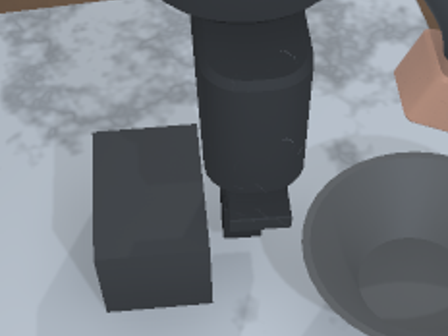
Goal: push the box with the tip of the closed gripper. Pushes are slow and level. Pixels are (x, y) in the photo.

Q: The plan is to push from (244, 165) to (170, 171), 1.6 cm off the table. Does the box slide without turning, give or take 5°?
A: No.
